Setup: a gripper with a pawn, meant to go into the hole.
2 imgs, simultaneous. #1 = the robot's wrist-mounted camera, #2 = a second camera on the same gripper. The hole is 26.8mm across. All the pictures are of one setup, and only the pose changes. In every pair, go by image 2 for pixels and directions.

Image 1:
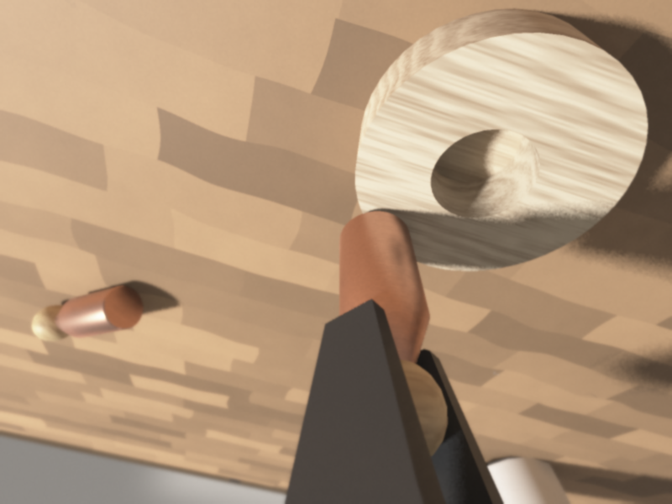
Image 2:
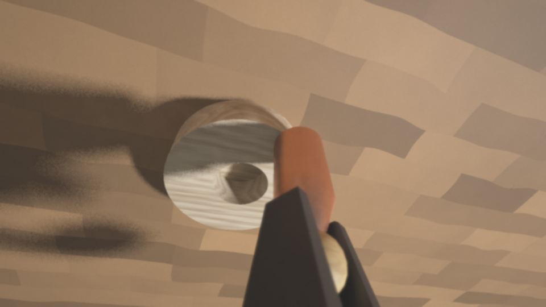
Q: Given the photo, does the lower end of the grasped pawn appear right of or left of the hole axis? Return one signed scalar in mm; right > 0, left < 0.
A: 28.6
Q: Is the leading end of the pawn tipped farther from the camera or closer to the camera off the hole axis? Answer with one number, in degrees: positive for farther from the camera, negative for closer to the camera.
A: -5
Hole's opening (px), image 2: x=241, y=185
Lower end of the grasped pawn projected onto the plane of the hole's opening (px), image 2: x=297, y=143

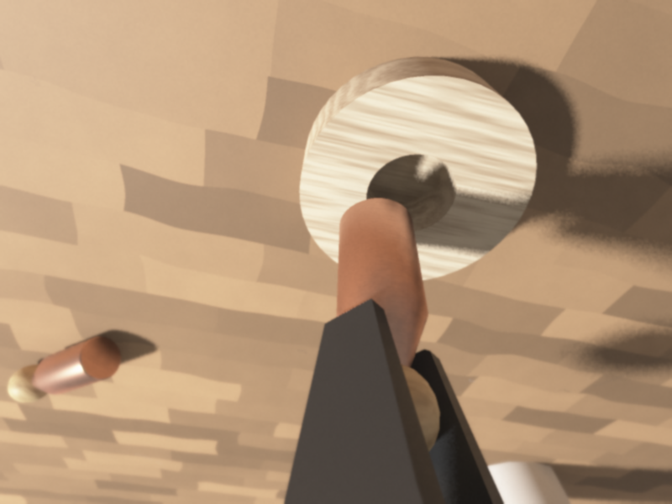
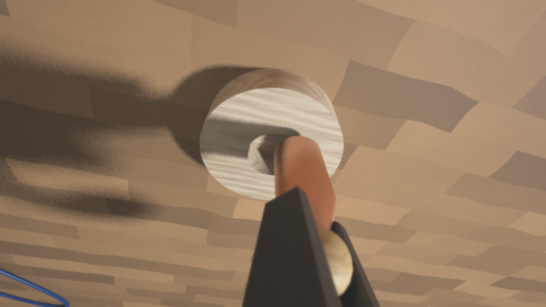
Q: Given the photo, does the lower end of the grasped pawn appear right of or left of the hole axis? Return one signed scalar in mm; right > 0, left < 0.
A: 11.0
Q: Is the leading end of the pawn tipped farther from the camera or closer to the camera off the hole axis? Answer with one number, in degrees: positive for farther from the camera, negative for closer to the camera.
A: 7
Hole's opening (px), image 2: x=274, y=156
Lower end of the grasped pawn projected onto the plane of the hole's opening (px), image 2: x=296, y=146
